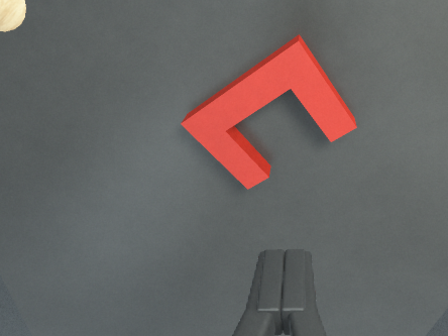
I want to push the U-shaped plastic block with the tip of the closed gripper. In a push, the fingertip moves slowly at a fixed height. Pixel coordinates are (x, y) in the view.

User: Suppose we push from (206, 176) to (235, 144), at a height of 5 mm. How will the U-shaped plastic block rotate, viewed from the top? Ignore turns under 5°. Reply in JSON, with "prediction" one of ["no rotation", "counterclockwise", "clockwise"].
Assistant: {"prediction": "no rotation"}
